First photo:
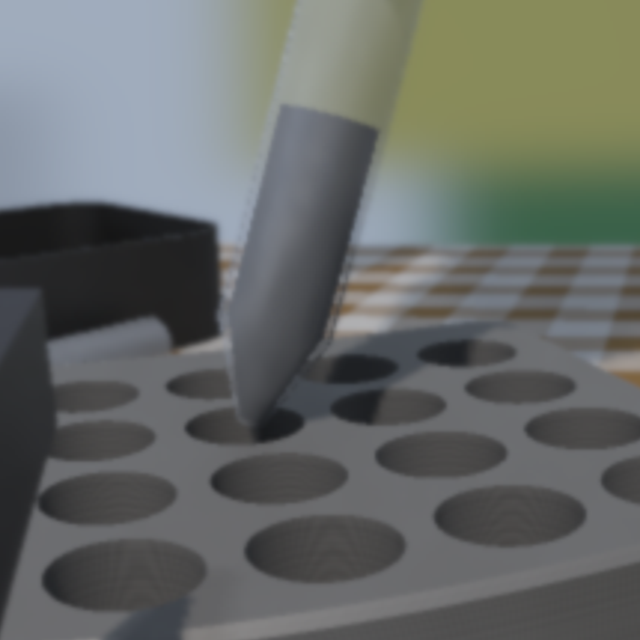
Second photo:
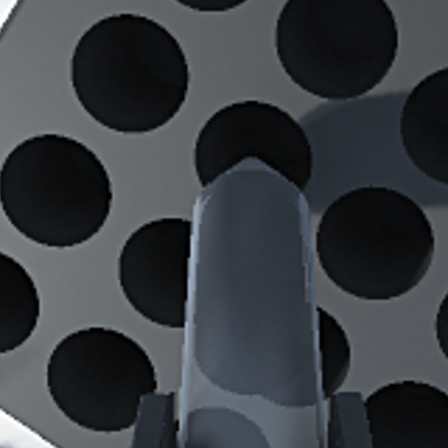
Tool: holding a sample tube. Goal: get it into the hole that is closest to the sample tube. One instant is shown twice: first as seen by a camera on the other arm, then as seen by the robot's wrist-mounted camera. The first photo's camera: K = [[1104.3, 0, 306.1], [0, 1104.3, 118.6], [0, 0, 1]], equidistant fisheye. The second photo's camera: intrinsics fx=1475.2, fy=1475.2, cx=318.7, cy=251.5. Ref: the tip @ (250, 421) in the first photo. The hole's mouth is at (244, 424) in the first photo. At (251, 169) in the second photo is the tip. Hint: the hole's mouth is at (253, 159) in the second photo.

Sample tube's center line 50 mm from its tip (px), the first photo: (327, 126)
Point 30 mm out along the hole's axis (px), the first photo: (234, 245)
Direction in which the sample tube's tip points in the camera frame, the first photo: [-0.25, 0.96, 0.10]
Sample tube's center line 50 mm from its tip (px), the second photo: (251, 344)
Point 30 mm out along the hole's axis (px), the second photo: (218, 208)
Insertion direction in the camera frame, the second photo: [0.12, -0.30, 0.95]
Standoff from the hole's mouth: 0.8 mm
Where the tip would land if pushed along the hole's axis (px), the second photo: (252, 168)
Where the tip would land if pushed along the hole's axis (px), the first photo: (250, 426)
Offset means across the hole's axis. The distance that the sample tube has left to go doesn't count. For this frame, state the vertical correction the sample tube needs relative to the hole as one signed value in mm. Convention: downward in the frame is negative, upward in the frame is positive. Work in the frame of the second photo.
+1.5 mm
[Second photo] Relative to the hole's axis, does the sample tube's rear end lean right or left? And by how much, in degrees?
Right, 9°
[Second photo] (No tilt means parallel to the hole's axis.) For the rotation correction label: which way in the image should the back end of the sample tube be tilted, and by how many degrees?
Left, 9°
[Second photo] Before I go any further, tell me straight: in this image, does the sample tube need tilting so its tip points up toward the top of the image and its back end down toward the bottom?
No
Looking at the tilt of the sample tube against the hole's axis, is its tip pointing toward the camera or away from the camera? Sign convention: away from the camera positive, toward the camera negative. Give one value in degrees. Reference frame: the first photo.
4
